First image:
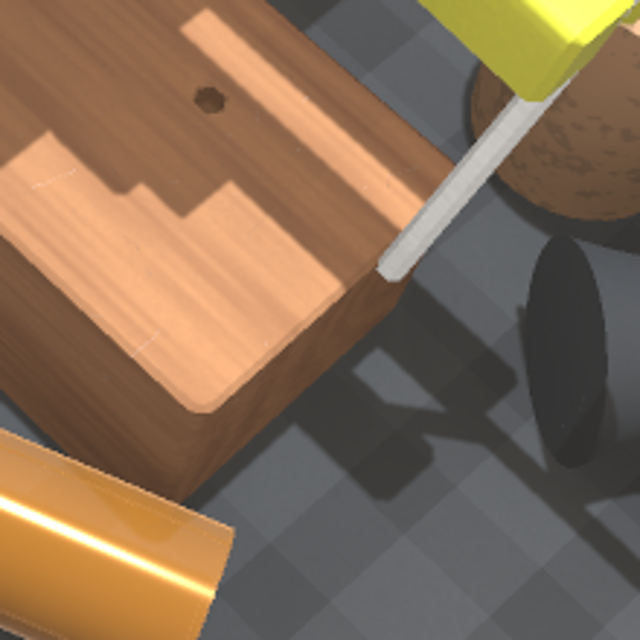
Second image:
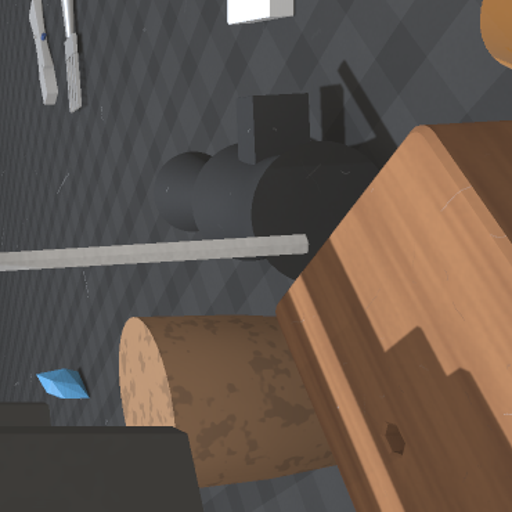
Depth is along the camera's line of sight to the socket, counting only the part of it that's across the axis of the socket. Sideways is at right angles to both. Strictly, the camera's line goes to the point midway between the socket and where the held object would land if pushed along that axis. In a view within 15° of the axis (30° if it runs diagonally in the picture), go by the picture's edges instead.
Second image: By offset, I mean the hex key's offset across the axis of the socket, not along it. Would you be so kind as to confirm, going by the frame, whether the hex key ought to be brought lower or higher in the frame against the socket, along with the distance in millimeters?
Lower, 26.9 mm

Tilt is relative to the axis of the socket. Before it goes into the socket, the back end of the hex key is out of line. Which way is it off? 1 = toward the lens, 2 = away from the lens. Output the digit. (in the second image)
2

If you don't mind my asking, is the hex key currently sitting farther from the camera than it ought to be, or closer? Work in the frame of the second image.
farther

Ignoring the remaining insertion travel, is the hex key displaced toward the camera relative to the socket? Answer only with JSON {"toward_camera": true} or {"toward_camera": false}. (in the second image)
{"toward_camera": false}

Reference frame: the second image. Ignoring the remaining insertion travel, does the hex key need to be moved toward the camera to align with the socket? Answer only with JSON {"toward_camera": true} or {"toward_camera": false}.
{"toward_camera": true}
